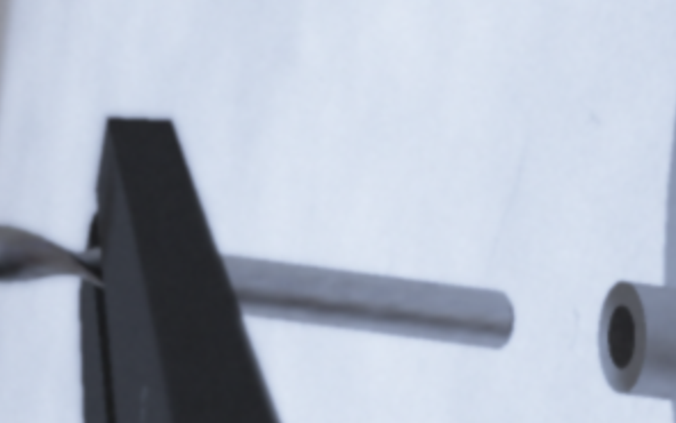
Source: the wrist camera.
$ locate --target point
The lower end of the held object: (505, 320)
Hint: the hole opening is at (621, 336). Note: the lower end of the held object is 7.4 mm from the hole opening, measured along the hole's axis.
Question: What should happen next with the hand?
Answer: It's lined up and straight, so push it straight in.
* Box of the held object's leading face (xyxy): [494, 290, 516, 350]
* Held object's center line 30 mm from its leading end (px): (21, 256)
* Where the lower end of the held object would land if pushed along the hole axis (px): (621, 335)
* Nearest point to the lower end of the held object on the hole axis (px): (505, 321)
